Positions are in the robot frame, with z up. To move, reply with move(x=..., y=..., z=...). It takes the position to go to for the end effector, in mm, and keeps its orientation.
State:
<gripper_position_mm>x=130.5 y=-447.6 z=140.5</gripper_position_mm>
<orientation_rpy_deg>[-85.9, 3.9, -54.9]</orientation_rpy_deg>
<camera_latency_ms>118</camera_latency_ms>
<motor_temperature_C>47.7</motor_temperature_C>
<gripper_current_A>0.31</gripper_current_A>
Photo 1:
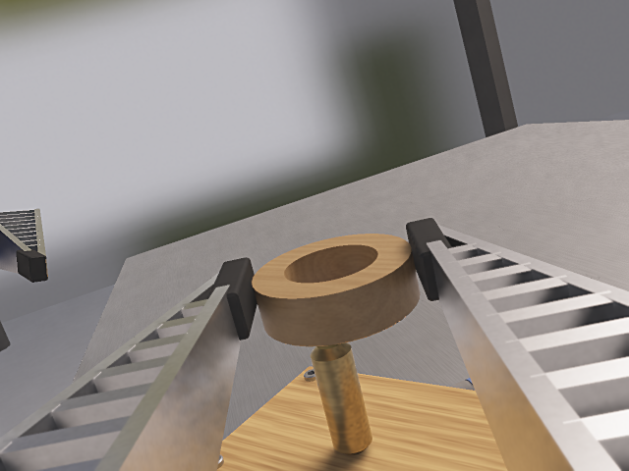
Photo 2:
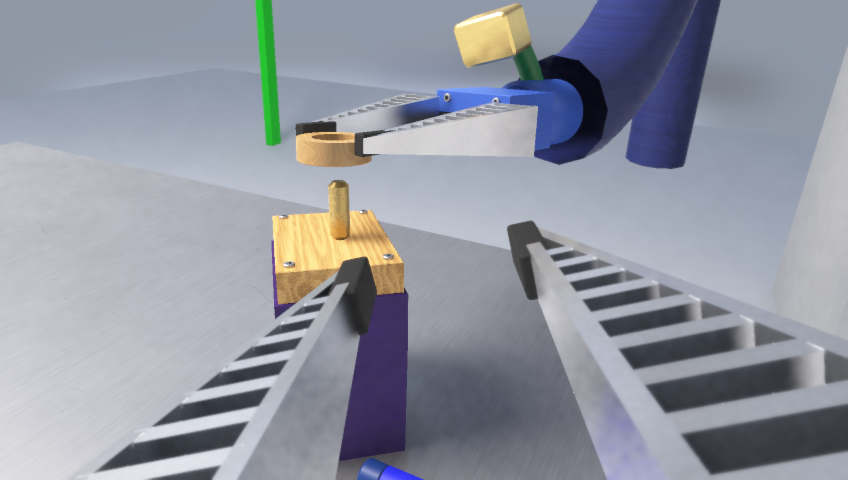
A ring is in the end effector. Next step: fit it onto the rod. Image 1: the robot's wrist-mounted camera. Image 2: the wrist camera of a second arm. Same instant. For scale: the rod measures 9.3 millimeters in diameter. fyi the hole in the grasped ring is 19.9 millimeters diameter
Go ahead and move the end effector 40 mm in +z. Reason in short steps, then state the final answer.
Now at x=130.5 y=-447.6 z=140.5
Move by x=0.0 y=0.0 z=40.0
x: 130.5 + 0.0 = 130.5
y: -447.6 + 0.0 = -447.6
z: 140.5 + 40.0 = 180.5
Answer: move(x=130.5, y=-447.6, z=180.5)

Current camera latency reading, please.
118 ms
